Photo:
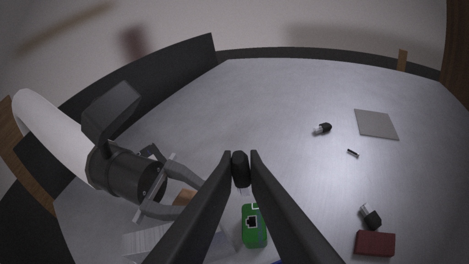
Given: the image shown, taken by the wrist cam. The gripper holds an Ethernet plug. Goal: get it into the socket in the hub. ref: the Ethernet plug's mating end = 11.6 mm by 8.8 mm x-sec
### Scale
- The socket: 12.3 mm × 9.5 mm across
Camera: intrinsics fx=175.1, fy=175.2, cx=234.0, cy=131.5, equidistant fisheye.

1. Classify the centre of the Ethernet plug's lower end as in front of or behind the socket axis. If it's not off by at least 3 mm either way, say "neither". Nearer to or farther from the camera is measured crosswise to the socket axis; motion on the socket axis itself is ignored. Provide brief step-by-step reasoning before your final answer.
Lower end at (245, 189), socket at (252, 221)
Gap along the axis ≈ 61.6 mm
Pushed straight in, it lands at (253, 221)
Its miss has a component of 0.4 px toward the viewer
Scale that way ≈ 0.84 px/mm
Offset = 0.4 / 0.84 = 0.5 mm
Answer: neither
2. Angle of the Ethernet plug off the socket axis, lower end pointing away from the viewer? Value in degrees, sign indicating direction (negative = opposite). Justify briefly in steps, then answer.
Lower end at (245, 189)
30 mm back along its center line: (239, 163)
If it were straight, that would be at (239, 163)
The difference has a component of 0.0 px toward the viewer
At about 1.12 px/mm, that's 0.0 / 1.12 = 0.0 mm
Its rear end leans asin(0.0 / 30) = 0° that way
Answer: 0
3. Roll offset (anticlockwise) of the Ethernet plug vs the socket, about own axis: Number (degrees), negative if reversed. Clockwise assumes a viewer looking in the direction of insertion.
0
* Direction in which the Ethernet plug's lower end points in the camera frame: [0.17, 0.79, 0.58]
